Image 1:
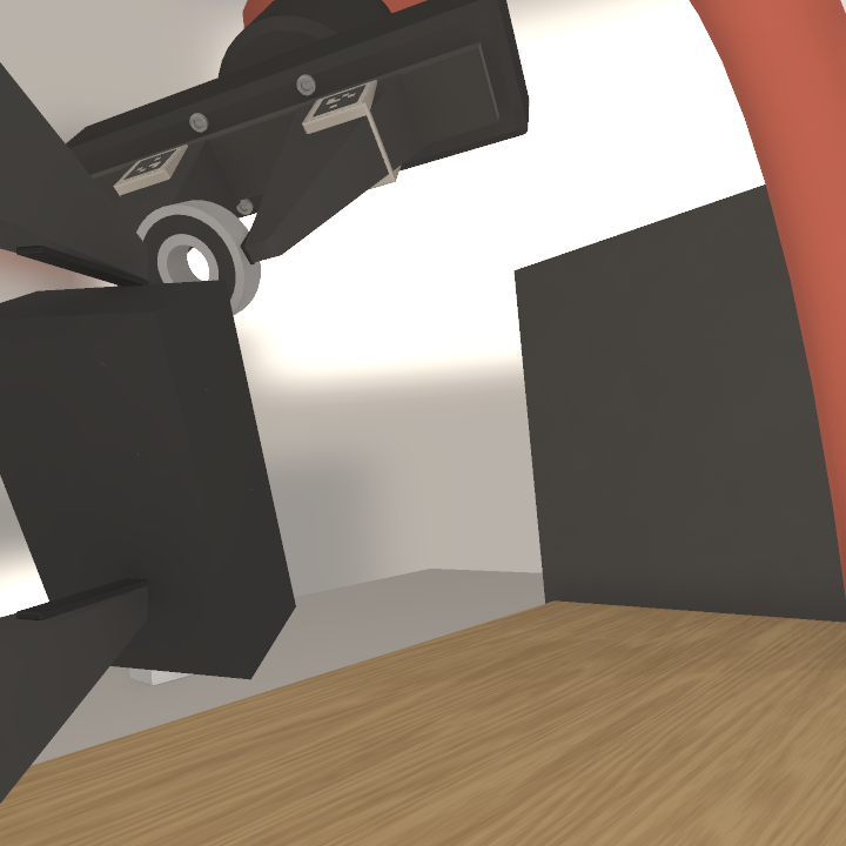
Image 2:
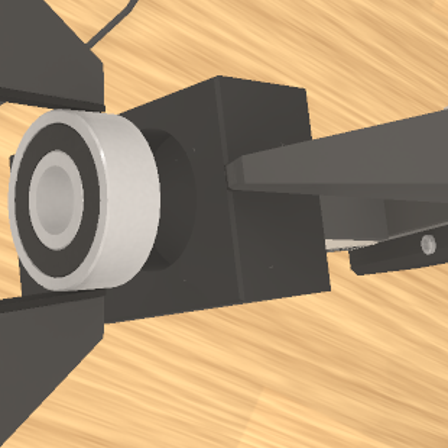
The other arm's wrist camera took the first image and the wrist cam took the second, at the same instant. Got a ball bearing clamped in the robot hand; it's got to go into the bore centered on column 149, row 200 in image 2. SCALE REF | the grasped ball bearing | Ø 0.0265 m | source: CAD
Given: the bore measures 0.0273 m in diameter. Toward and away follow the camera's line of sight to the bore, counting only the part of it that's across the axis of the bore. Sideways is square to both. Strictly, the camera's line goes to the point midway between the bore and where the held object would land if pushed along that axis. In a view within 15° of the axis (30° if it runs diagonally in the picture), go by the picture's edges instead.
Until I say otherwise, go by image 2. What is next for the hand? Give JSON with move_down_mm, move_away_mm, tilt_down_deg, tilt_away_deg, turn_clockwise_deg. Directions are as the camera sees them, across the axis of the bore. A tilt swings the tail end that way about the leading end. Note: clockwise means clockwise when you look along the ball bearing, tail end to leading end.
{"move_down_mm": -0.1, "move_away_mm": 21.1, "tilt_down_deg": 0, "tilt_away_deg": 0, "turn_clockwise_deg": 0}
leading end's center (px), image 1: (187, 268)
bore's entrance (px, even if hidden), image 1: (167, 396)
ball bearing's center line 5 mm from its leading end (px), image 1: (199, 263)
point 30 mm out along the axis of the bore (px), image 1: (237, 350)
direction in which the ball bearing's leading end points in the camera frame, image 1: [-0.23, 0.41, -0.88]
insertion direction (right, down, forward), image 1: [-0.22, 0.41, -0.88]
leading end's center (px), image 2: (106, 200)
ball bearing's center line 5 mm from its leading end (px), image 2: (76, 200)
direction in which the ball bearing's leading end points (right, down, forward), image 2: [0.59, 0.00, 0.81]
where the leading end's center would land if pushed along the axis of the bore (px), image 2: (224, 200)
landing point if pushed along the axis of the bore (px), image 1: (122, 293)

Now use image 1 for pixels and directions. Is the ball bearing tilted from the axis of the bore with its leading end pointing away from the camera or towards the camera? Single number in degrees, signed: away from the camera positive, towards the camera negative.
0
